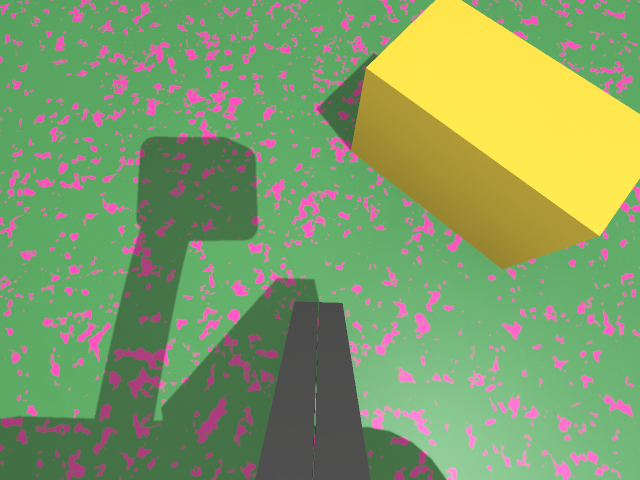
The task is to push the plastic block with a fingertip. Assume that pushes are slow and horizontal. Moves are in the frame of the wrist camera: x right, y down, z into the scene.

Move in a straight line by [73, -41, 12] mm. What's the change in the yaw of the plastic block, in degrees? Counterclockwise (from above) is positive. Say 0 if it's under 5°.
47

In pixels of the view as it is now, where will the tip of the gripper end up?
[574, 168]

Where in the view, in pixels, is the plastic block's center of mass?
[476, 144]
